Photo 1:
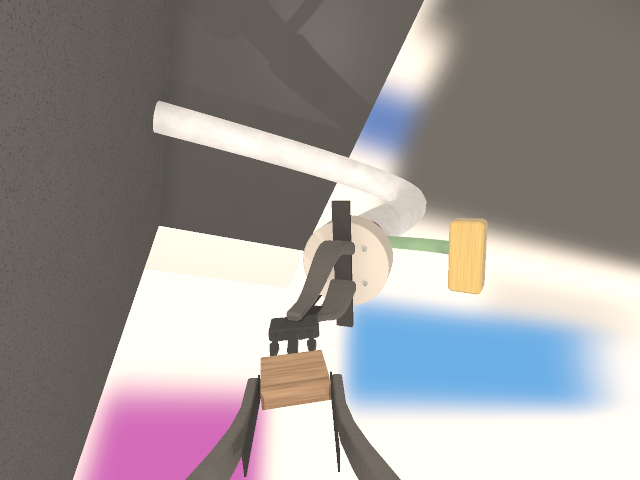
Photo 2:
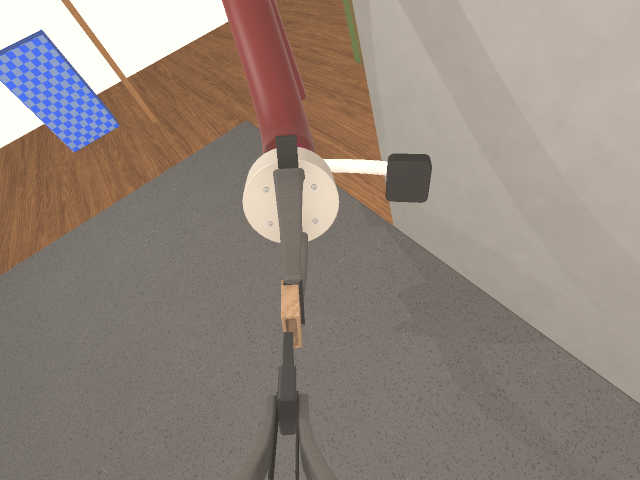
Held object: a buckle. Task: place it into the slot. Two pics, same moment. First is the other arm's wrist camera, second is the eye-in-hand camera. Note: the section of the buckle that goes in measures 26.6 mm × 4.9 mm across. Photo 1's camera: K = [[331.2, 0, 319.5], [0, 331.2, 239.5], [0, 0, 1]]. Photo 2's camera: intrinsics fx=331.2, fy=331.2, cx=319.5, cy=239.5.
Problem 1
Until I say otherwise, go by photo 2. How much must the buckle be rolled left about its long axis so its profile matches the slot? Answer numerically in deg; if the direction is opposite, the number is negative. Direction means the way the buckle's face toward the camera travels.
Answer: 3

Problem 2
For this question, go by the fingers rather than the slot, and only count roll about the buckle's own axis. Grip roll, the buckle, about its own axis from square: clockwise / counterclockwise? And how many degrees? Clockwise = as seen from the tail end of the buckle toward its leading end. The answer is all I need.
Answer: 2° clockwise

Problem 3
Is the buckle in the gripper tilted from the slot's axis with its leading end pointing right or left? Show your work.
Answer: Leading end at (288, 347)
30 mm back along its center line: (287, 403)
If it were straight, that would be at (290, 407)
The difference has a component of 2.2 px left
At about 2.23 px/mm, that's 2.2 / 2.23 = 1.0 mm
Its tail end leans asin(1.0 / 30) = 2° that way, so its leading end points right
Answer: right

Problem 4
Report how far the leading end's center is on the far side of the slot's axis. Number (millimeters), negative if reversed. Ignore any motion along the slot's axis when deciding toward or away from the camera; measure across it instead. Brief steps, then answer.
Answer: Photo 2: leading end at (288, 347), slot at (292, 333)
Photo 1: leading end at (292, 354), slot at (291, 361)
Let g be the gap along the axis, d the offset away from photo 2's camera, and s the offset to the right in photo 2
s ≈ -2.0 mm
In photo 2 it looks 6.9 mm out along the axis: 0.85 g + 0.53 d = 6.9
In photo 1 it looks 0.8 mm across the axis (right is positive): -1.0 d + 0.02 s = 0.8
Solving: g = 8.6 mm, d = -0.8 mm
Answer: -0.8

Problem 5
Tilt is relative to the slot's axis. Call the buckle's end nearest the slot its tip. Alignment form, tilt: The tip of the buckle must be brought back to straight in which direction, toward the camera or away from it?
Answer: The tip must be brought back 8° toward the camera.

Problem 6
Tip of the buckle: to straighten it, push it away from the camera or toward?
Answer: Toward
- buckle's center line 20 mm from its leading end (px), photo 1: (293, 334)
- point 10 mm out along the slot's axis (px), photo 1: (290, 350)
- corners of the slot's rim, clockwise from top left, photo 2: (284, 319), (296, 318), (299, 345), (288, 346)
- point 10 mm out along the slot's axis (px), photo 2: (292, 350)
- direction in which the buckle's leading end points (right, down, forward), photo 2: [-0.06, -0.57, 0.82]
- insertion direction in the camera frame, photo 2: [-0.09, -0.68, 0.73]
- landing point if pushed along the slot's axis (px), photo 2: (288, 332)
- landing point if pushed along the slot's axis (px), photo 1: (293, 364)
